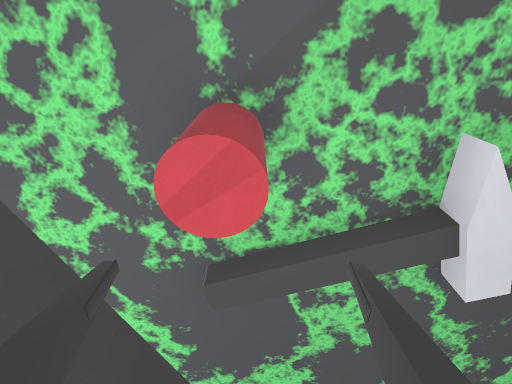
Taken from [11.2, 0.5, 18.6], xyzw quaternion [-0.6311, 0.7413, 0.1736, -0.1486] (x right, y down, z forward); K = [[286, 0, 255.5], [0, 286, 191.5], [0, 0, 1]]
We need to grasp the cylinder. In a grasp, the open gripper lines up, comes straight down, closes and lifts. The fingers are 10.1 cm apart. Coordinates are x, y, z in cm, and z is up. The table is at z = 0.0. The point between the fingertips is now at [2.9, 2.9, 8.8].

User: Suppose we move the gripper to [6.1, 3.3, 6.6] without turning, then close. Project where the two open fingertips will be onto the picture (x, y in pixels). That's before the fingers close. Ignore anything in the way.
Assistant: [102, 180] and [322, 182]

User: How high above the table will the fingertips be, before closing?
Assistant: 6.6 cm

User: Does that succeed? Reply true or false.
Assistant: true

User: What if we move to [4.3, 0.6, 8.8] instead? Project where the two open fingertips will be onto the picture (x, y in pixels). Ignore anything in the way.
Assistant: [156, 231] and [401, 233]

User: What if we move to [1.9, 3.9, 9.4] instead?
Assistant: [97, 296] and [327, 298]
